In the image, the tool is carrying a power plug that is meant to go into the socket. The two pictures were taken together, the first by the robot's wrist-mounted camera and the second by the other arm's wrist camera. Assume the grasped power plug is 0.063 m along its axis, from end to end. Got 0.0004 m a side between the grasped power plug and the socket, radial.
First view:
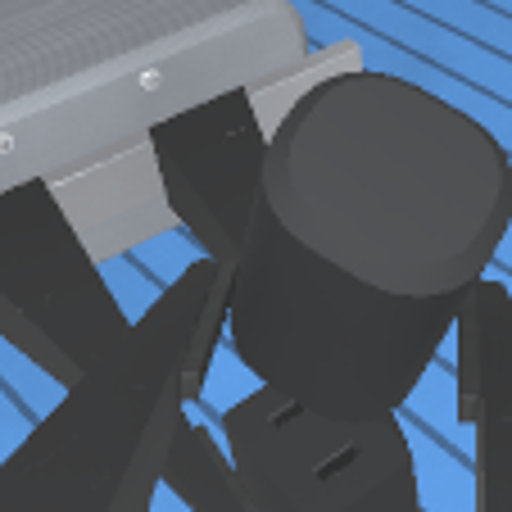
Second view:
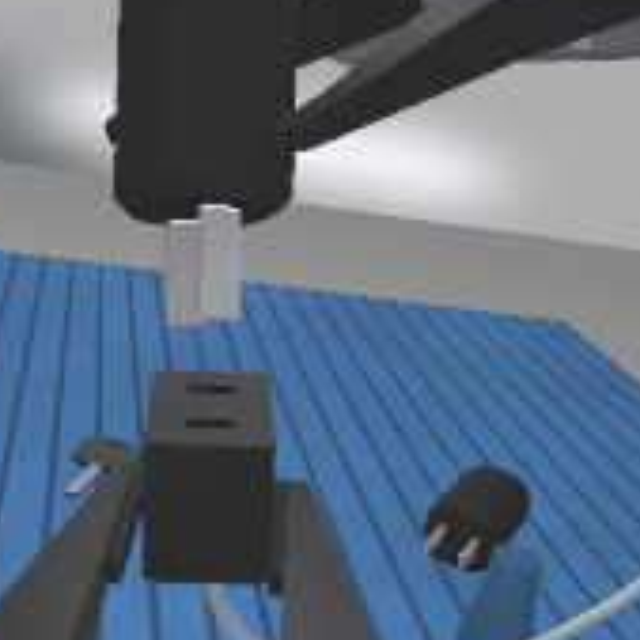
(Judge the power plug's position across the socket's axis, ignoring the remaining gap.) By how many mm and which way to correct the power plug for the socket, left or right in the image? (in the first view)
2 mm left

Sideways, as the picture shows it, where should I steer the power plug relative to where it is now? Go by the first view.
Further left

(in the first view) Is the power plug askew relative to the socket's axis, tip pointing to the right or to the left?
Left

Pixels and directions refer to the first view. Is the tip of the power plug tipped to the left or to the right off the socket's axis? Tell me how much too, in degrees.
11.8° left

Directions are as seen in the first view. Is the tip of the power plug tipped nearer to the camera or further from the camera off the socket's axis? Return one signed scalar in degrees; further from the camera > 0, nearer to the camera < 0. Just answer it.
23.3

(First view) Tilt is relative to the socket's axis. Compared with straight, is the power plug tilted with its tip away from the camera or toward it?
It's tilted with its tip away from the camera.

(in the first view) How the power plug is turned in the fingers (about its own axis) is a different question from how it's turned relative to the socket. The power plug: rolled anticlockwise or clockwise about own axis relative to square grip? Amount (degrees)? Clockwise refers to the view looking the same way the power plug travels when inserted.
24.4° clockwise

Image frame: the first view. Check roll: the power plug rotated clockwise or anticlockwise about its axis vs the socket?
Anticlockwise

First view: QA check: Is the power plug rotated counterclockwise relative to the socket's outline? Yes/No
Yes
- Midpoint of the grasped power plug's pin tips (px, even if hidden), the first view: (314, 370)
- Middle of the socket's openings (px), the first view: (314, 435)
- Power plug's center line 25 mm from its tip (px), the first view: (340, 304)
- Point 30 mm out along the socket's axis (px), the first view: (287, 300)
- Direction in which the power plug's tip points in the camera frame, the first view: [-0.19, 0.60, 0.78]
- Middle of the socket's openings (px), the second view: (210, 405)
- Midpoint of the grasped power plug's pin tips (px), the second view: (200, 323)
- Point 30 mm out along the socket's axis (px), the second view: (217, 219)
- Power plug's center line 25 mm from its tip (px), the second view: (203, 162)
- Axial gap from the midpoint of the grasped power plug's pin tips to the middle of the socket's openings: 14 mm
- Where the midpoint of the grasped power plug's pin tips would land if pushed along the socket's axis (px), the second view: (197, 404)
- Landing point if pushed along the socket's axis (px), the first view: (325, 428)
